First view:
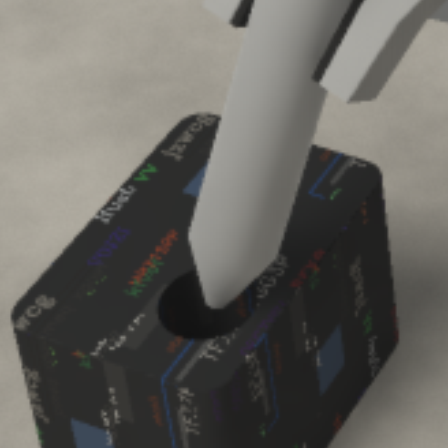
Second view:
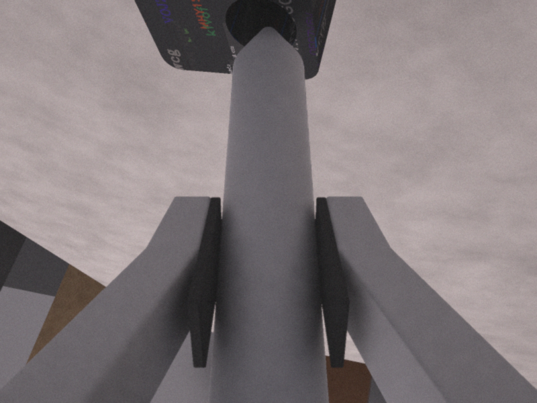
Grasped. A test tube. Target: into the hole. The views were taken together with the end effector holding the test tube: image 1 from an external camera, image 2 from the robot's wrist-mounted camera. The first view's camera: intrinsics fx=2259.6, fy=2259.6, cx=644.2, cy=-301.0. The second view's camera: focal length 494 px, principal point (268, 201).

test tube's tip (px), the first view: (216, 300)
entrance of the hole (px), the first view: (208, 302)
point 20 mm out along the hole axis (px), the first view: (198, 246)
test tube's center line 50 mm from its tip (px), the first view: (259, 153)
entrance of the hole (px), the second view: (260, 27)
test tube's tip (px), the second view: (268, 34)
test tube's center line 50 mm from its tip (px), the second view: (268, 132)
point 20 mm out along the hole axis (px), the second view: (246, 70)
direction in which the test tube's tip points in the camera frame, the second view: [0.00, -0.78, 0.63]
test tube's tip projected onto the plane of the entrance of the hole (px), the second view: (270, 29)
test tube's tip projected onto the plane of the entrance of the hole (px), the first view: (217, 307)
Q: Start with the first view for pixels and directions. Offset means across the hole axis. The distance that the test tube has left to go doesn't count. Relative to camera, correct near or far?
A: Far
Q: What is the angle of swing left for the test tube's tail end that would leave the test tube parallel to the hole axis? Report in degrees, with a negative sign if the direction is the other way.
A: 19
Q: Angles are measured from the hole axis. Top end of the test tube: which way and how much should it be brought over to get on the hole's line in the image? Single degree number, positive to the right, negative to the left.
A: -19°
